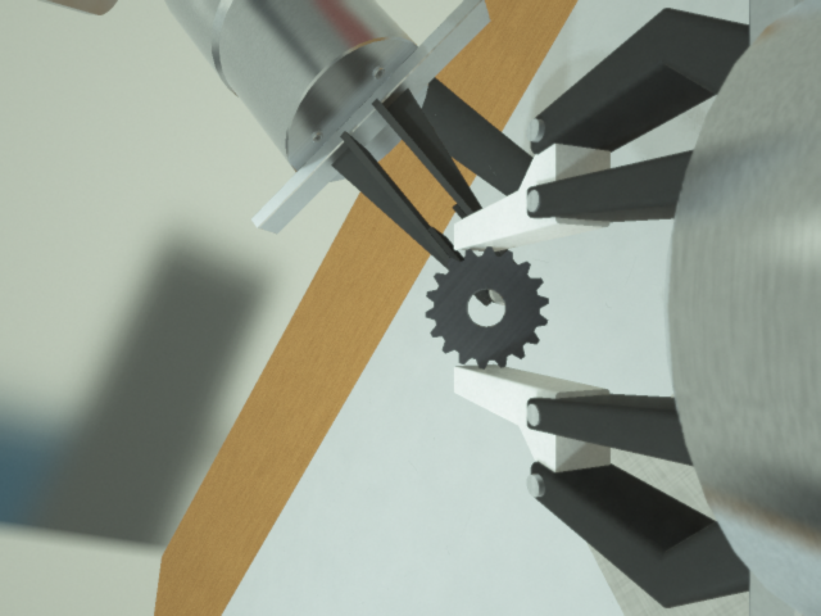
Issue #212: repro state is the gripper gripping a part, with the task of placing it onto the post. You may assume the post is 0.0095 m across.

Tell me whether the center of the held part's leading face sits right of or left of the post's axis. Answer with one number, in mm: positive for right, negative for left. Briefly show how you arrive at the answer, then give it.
Leading end at (486, 308), post at (503, 290)
Gap along the axis ≈ 11.3 mm
Pushed straight on, it lands at (488, 305)
Its miss has a component of 15.5 px left
Scale that way ≈ 3.09 px/mm
Offset = 15.5 / 3.09 = 5.0 mm
Answer: -5.0
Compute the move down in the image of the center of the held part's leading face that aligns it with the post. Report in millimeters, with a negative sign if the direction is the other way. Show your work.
Leading end at (486, 308), post at (503, 290)
Gap along the axis ≈ 11.3 mm
Pushed straight on, it lands at (488, 305)
Its miss has a component of 14.9 px down in the image
Scale that way ≈ 3.05 px/mm
Offset = 14.9 / 3.05 = 4.9 mm
Answer: -4.9
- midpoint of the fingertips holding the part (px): (475, 308)
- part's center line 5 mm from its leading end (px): (486, 308)
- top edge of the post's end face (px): (503, 279)
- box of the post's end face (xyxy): [491, 279, 515, 302]
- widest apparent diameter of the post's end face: 24 px
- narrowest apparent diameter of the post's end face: 23 px
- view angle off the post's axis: 2 deg
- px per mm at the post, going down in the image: 3.1
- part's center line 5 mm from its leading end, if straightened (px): (485, 309)
